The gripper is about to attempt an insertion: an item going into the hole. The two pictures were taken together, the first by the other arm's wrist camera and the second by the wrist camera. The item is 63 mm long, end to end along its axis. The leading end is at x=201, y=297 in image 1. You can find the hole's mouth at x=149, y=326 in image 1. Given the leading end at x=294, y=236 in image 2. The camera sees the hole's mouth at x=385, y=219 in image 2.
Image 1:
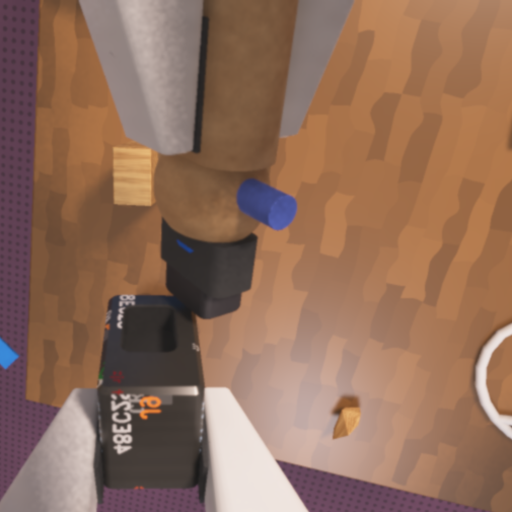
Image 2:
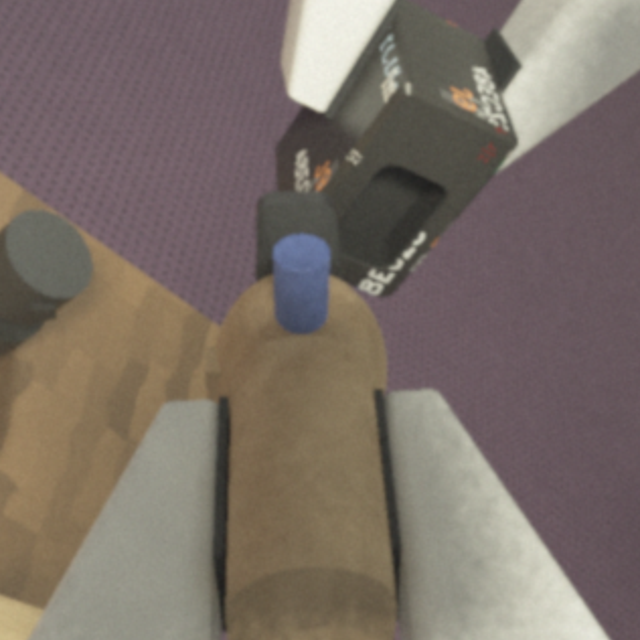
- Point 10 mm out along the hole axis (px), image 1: x=149, y=287
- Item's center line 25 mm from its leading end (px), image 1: x=210, y=191
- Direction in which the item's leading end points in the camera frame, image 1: [-0.03, 0.85, 0.53]
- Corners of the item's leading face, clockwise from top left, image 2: x=258, y=191, x=331, y=190, x=329, y=278, x=260, y=279
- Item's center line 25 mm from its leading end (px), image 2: x=299, y=364
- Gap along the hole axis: 0.0034 m
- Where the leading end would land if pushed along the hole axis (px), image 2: x=293, y=221
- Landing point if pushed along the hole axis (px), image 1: x=200, y=310
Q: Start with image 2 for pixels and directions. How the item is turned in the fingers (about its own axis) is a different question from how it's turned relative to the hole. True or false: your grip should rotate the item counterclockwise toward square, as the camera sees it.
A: True
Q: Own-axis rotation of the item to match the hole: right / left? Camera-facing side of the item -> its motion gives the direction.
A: Right
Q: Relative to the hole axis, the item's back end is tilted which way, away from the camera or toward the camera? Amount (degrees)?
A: 0.7° toward
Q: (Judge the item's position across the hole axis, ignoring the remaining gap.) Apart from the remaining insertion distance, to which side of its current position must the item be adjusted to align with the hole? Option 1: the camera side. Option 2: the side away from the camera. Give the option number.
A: 2
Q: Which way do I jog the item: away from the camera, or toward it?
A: away
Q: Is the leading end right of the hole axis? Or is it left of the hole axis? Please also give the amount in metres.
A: 0.0134 m left
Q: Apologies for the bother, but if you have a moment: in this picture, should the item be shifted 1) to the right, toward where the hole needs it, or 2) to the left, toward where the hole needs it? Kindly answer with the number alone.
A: 1
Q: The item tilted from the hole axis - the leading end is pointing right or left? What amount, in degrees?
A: 0.7° right
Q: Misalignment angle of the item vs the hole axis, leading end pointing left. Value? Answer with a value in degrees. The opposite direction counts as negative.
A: -0.7
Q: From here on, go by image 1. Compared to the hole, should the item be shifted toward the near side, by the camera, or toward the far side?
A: Toward the near side, 7.2 mm.
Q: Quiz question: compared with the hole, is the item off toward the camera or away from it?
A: Away from it
